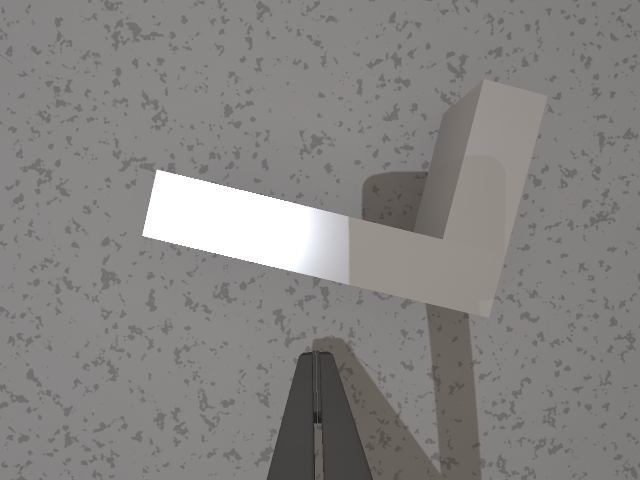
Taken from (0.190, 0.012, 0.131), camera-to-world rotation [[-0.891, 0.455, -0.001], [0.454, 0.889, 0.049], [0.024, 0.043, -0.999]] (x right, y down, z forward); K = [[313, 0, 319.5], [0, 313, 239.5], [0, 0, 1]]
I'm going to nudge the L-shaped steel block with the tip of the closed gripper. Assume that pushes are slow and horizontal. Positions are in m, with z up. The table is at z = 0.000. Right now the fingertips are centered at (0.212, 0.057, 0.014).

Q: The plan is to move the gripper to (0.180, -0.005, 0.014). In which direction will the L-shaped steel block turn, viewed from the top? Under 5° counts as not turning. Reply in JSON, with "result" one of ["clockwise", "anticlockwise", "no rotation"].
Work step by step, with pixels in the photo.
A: The push goes from (316, 358) to (315, 172).
In the photo, it goes mostly up.
The center of mass is at (370, 221).
The push's line passes left of the center of mass.
Pushing up, left of the center of mass, turns it clockwise.
Answer: {"result": "clockwise"}

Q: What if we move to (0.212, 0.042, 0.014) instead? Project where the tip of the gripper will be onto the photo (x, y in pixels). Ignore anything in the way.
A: (298, 323)

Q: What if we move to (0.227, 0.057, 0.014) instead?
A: (280, 376)

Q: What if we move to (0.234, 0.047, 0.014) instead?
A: (252, 361)
